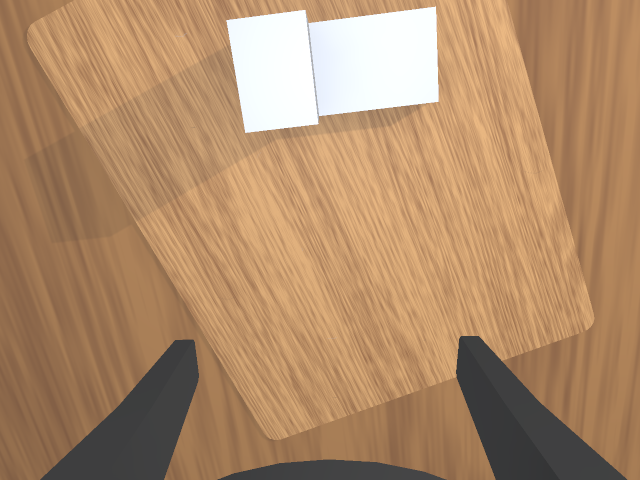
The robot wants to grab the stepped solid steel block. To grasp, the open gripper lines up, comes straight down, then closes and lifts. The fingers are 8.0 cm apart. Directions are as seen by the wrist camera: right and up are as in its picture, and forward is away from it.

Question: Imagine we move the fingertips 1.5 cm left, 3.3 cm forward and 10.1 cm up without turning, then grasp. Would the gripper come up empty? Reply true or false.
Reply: false

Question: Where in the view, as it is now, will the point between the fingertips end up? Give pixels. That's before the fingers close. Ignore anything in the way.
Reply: (285, 69)

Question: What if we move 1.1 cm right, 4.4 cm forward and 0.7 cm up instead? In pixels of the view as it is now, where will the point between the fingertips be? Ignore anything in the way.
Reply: (353, 311)

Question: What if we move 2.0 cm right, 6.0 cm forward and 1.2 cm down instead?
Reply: (369, 349)

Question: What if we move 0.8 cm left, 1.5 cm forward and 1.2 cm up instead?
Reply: (302, 310)

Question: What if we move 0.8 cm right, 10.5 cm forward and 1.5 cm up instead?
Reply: (339, 279)
